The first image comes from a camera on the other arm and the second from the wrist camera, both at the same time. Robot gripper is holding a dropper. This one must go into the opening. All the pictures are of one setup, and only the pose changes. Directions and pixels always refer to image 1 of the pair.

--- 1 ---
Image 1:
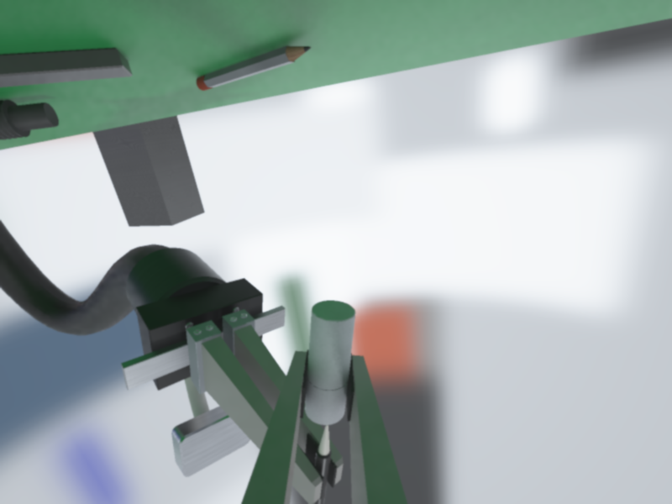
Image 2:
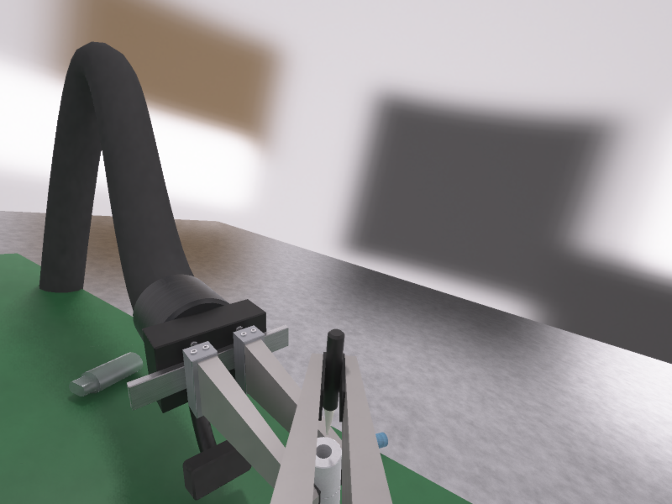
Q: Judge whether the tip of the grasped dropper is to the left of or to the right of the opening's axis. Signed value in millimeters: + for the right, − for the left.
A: 1.7
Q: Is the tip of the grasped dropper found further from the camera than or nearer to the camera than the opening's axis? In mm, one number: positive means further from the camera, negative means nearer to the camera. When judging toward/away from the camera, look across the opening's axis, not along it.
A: 0.6
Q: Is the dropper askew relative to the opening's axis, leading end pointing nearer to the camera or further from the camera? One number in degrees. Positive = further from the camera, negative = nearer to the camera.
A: -5.1

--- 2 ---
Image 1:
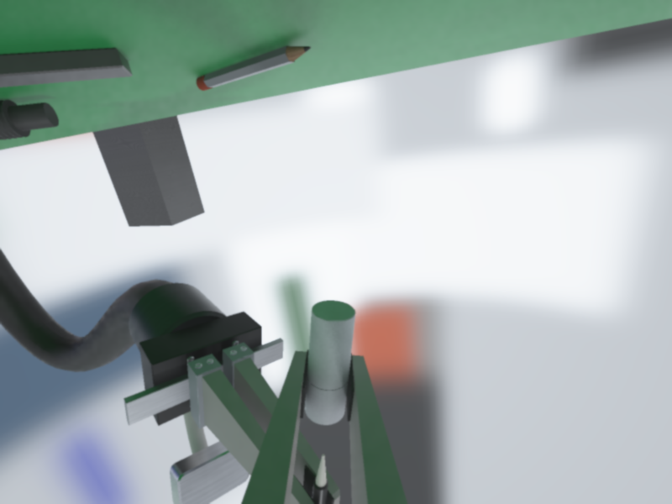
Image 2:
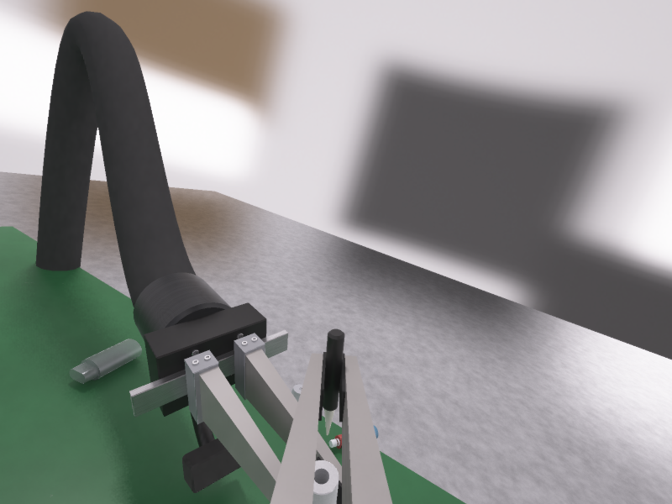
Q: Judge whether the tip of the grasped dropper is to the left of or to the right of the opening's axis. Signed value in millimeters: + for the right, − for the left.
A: 1.2
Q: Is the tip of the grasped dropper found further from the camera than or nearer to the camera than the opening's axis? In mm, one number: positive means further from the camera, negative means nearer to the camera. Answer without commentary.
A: 0.3
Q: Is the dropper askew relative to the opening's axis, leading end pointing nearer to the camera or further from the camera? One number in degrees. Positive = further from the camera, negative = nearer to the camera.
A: 0.0

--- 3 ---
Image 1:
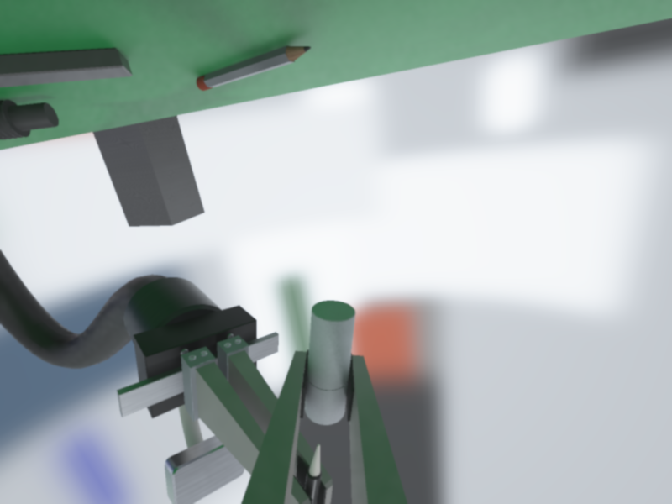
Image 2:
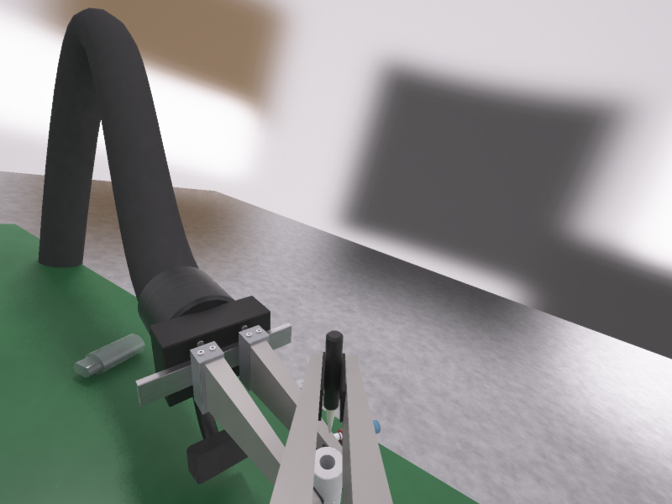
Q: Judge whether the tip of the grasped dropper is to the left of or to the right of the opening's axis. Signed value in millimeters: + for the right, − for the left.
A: -1.4
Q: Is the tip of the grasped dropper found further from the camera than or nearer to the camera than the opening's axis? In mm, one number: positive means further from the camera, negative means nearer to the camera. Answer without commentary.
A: 0.9
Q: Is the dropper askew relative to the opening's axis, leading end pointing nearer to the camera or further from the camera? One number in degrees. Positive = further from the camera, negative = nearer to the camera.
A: -0.6

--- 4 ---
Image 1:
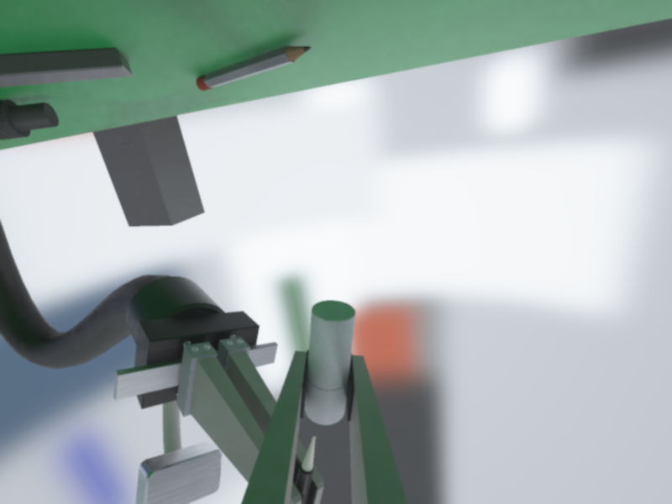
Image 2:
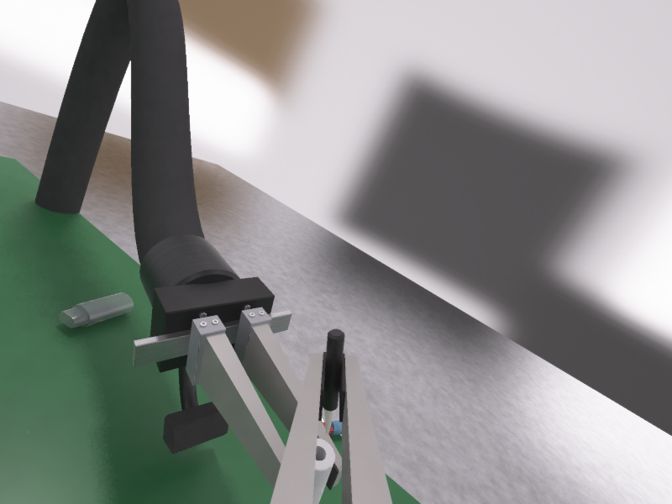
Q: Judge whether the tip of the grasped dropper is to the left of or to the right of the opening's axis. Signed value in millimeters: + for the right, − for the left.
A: -3.8
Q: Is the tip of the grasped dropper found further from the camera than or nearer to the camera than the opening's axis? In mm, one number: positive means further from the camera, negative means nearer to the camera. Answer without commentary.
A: 3.8
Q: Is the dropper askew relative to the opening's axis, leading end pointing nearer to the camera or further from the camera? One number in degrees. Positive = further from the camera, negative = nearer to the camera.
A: 7.6

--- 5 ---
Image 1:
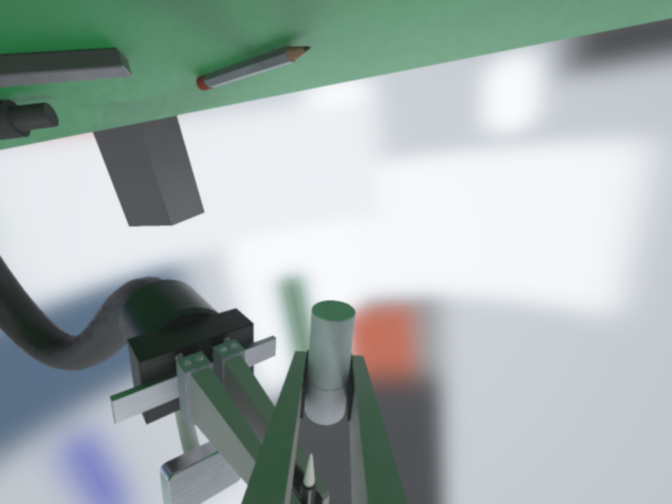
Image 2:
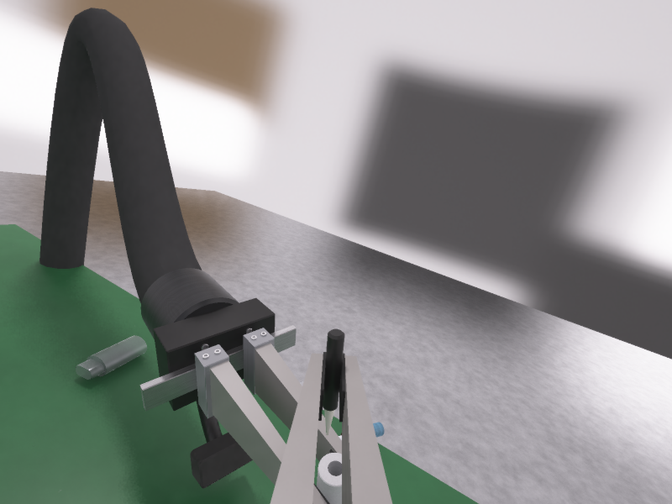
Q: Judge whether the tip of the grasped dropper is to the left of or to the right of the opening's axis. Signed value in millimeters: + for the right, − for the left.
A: -4.4
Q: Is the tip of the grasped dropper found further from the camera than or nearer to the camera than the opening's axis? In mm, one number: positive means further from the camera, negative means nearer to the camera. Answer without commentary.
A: -3.5
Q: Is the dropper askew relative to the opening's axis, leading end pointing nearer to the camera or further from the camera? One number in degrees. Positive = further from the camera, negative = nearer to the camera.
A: 0.0

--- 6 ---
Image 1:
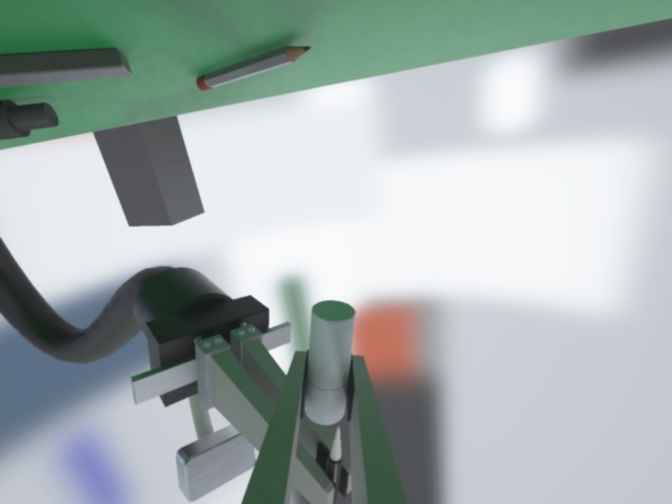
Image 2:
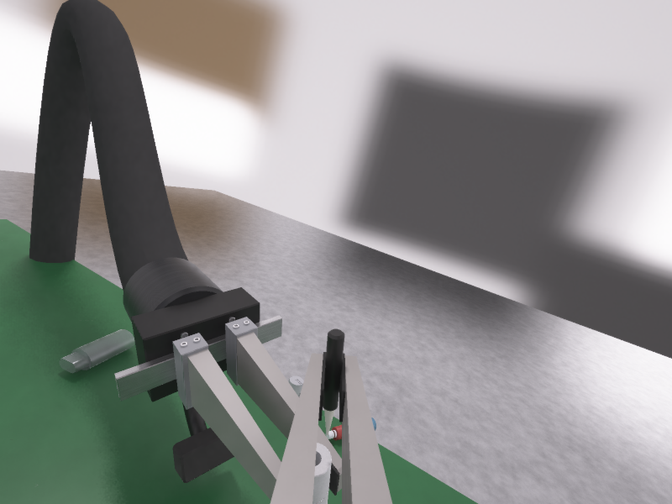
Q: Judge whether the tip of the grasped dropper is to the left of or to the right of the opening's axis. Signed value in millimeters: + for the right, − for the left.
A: 7.0
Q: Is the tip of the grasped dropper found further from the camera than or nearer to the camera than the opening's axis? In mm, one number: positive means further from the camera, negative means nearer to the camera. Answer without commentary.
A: 1.4
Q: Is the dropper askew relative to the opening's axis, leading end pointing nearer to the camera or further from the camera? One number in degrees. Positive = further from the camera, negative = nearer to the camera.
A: 0.0
